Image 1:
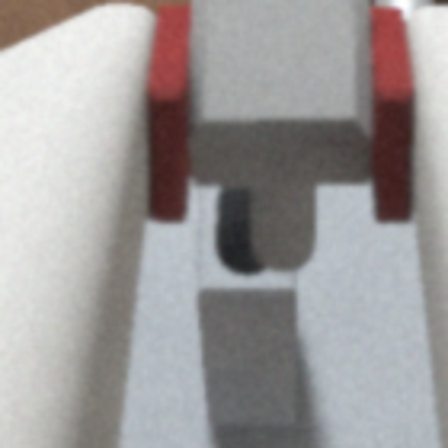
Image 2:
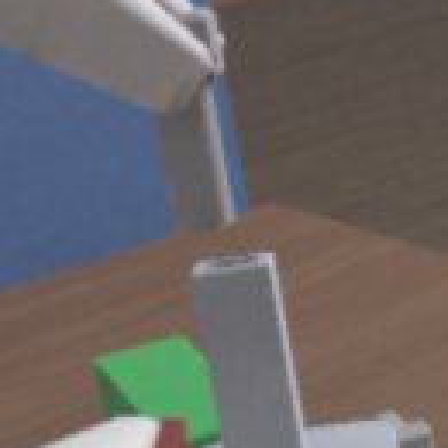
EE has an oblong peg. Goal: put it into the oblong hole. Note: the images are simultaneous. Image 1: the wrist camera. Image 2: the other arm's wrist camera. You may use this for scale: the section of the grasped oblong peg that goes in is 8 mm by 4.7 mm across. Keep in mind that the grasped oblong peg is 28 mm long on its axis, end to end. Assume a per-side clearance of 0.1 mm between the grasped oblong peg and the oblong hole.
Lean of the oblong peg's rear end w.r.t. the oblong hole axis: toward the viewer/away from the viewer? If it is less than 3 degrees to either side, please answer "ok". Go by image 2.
ok
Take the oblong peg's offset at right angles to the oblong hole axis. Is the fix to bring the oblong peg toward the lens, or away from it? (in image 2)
Away from the lens, 2 mm.
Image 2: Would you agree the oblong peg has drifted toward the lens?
Yes
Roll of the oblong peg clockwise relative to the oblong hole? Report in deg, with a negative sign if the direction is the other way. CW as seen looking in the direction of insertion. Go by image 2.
0
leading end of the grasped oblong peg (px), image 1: (284, 222)
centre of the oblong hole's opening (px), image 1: (247, 225)
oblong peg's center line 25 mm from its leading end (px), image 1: (280, 73)
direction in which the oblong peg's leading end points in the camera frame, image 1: [-0.01, 0.44, 0.90]
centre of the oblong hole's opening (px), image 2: (231, 262)
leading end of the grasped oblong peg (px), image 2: (205, 227)
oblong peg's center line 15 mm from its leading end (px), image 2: (185, 116)
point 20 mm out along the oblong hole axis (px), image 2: (204, 116)
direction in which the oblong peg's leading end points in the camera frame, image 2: [0.15, 0.94, 0.30]
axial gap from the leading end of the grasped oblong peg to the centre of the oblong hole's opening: 0.6 cm
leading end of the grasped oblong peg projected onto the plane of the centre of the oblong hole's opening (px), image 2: (213, 269)
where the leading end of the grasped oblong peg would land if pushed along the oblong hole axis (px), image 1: (283, 251)
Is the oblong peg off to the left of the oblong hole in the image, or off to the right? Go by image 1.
It's off to the right.
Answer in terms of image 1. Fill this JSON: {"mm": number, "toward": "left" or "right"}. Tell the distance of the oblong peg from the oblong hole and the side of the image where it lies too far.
{"mm": 3, "toward": "right"}
